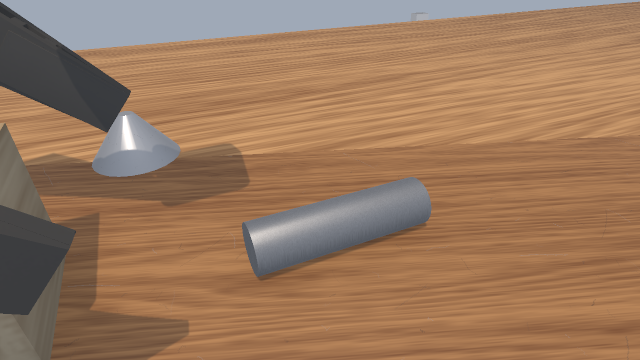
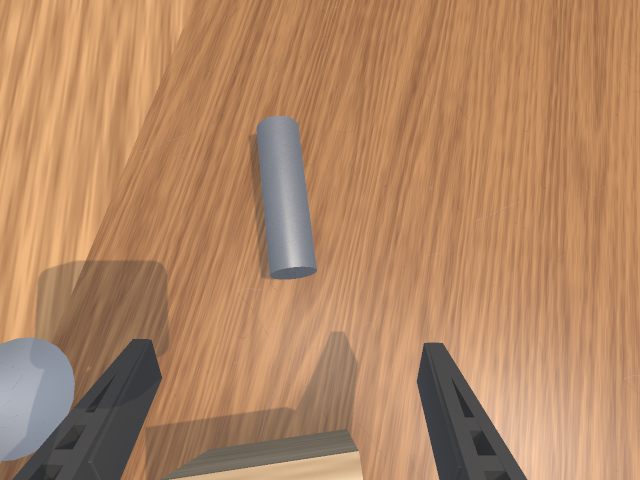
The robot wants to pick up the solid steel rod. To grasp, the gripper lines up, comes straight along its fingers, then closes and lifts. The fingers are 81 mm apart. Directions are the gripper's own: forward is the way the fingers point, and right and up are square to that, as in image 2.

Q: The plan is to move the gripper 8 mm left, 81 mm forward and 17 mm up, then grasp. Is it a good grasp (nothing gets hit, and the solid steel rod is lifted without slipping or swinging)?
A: Yes
